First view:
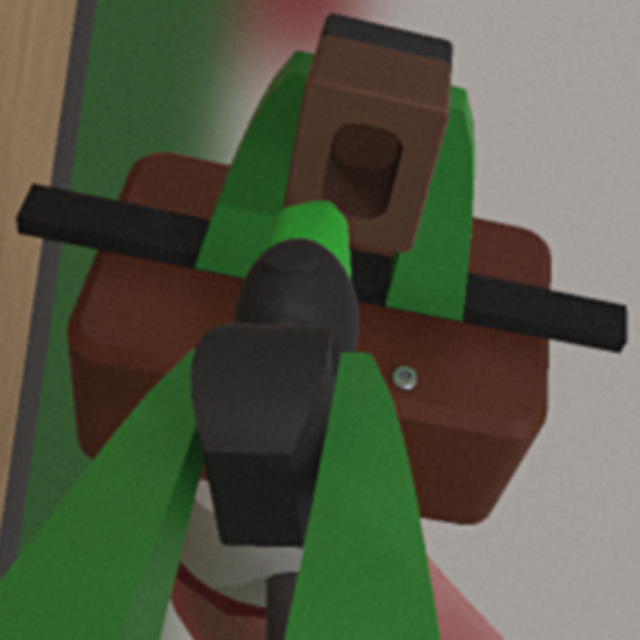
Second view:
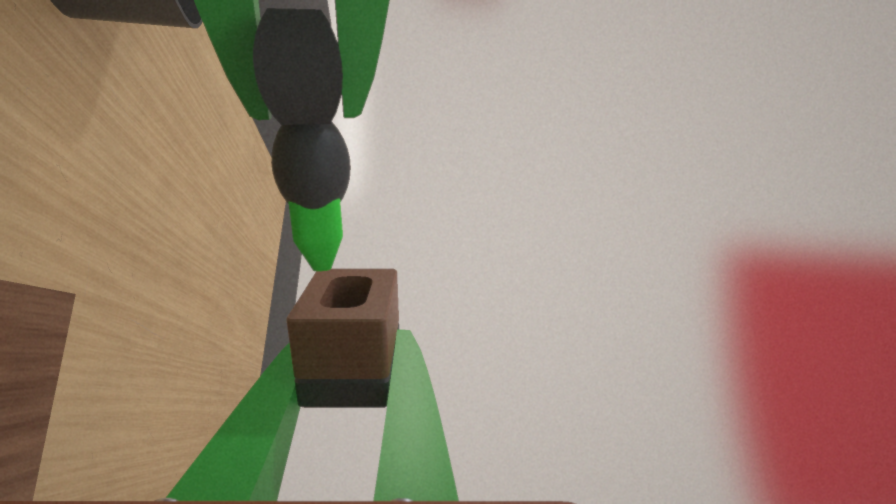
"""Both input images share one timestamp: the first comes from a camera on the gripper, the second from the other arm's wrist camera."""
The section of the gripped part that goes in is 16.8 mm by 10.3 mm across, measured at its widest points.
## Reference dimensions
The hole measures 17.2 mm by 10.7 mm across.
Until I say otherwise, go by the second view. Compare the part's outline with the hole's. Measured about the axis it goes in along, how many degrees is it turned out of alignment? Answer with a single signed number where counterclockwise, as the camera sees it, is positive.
+13 degrees
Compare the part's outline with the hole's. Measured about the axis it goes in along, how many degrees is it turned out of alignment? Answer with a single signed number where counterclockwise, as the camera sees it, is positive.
+13 degrees
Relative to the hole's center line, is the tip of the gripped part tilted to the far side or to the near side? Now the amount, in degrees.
0°
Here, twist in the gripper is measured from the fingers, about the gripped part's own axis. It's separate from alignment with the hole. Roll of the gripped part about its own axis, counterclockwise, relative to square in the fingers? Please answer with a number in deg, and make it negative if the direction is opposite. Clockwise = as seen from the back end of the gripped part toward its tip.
0
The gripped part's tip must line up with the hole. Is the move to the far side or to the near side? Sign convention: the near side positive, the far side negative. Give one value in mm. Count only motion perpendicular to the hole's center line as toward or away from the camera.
-2.8
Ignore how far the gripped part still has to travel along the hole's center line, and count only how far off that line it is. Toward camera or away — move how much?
2.8 mm away from the camera.
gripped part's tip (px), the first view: [321, 219]
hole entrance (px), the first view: [361, 172]
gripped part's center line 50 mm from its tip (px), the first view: [258, 492]
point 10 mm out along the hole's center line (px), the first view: [354, 210]
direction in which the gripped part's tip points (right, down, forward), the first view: [0.02, -0.57, 0.82]
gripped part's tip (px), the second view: [322, 265]
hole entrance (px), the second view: [347, 290]
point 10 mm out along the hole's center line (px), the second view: [344, 252]
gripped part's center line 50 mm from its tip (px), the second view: [297, 21]
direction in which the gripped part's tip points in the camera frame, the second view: [0.00, 0.94, 0.35]
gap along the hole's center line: 8.4 mm
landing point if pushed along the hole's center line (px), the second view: [325, 298]
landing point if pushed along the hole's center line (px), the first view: [328, 187]
